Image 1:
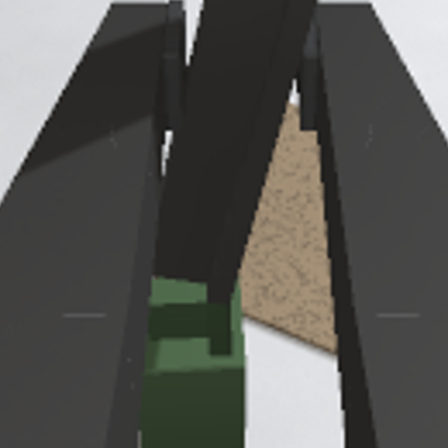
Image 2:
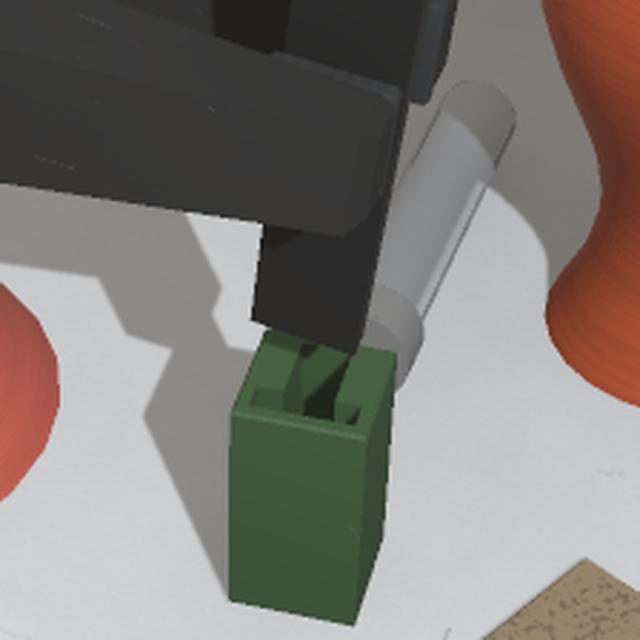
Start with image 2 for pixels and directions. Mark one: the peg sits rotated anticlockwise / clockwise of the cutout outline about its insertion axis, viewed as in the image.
clockwise
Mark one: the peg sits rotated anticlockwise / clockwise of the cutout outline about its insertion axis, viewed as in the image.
clockwise
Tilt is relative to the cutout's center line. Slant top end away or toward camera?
away
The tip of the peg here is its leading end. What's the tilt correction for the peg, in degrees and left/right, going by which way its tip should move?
4° right
